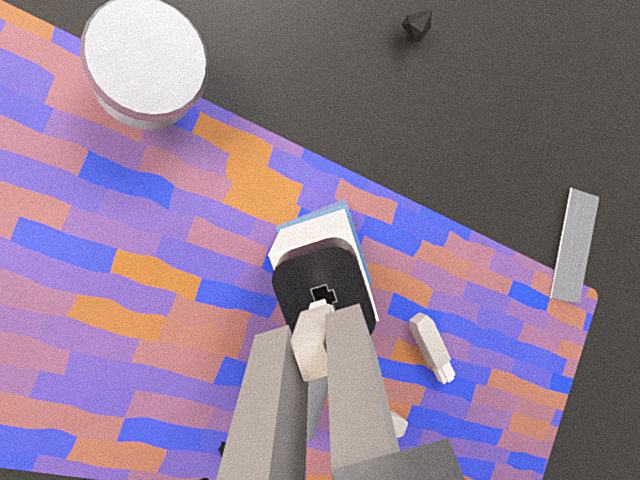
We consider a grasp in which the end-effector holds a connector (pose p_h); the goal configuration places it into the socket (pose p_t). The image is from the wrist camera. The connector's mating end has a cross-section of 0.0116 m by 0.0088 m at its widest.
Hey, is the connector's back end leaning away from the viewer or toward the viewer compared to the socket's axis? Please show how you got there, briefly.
If it were straight, the connector would be seen about 23° from end-on
It's seen about 16° from end-on
Its back end leans 23 - 16 = 7° toward the viewer, so its tip points away from the viewer
Final answer: Toward

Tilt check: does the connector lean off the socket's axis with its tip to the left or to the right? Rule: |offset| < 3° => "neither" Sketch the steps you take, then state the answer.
Tip at (321, 313)
50 mm back along its center line: (314, 356)
If it were straight, that would be at (320, 373)
The difference has a component of 6.3 px to the left
At about 3.07 px/mm, that's 6.3 / 3.07 = 2.1 mm
Its back end leans asin(2.1 / 50) = 2° that way, so its tip points to the right
Final answer: neither
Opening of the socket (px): (322, 299)
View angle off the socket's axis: 21°
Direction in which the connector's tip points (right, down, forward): [0.06, -0.10, 0.99]
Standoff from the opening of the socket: 11.9 mm
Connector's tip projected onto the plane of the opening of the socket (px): (322, 303)
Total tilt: 7°
